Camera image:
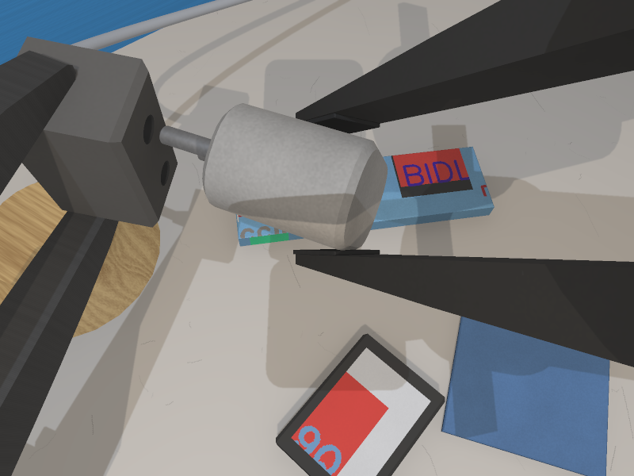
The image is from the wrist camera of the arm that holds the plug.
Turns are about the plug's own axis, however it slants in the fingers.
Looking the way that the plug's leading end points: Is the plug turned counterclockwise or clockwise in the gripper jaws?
clockwise
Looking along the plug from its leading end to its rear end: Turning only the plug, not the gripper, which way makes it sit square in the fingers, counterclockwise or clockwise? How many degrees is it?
clockwise, 3.2°
